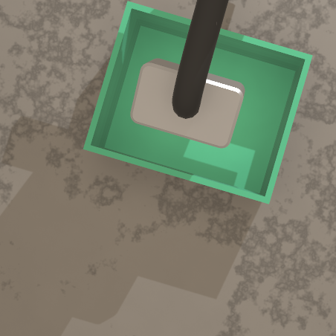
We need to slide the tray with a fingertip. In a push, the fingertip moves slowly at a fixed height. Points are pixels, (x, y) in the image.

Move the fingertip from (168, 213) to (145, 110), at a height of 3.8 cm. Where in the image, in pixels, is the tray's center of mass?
(199, 107)

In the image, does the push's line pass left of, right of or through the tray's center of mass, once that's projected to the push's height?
Left of it

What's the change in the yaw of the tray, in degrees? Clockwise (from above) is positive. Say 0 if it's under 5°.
24
